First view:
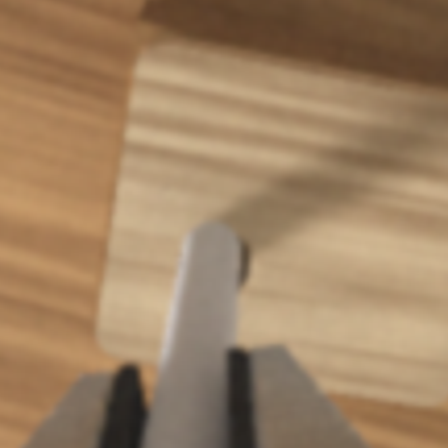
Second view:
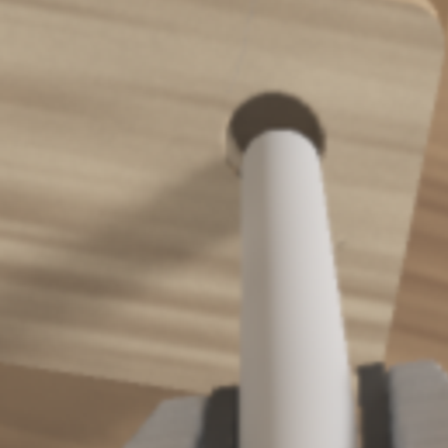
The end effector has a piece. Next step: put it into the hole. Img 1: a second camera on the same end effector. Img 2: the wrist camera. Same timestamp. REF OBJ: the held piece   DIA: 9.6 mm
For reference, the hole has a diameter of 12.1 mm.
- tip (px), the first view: [212, 249]
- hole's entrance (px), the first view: [216, 266]
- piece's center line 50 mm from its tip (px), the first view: [200, 345]
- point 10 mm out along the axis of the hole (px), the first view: [217, 284]
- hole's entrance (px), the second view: [273, 141]
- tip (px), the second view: [280, 167]
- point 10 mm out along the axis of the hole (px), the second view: [271, 161]
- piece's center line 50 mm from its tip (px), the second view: [290, 314]
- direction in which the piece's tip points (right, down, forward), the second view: [-0.13, -0.41, 0.90]
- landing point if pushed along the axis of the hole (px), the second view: [281, 166]
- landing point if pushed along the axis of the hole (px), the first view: [212, 248]
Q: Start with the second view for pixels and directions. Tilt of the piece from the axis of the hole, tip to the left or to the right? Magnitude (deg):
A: left, 2°
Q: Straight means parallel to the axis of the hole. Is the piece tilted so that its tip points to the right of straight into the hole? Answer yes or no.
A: no
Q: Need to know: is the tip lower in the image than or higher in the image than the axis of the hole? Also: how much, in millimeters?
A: lower, 3.2 mm
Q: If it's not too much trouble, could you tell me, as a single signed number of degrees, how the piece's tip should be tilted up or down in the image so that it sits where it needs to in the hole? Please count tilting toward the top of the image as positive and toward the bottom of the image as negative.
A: -2°
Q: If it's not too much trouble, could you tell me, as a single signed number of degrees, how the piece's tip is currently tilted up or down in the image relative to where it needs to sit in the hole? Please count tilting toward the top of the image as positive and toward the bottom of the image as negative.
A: +2°
